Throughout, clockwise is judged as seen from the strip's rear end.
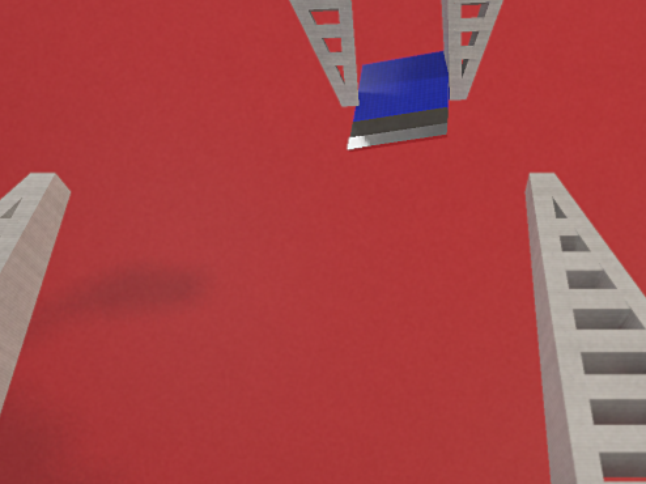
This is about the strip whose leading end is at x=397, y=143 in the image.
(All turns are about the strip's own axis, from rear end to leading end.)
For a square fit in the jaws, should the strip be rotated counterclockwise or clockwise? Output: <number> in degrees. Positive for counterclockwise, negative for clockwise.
15
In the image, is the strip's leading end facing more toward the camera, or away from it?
Toward
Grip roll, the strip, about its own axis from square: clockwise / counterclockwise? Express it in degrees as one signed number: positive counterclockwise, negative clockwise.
-15
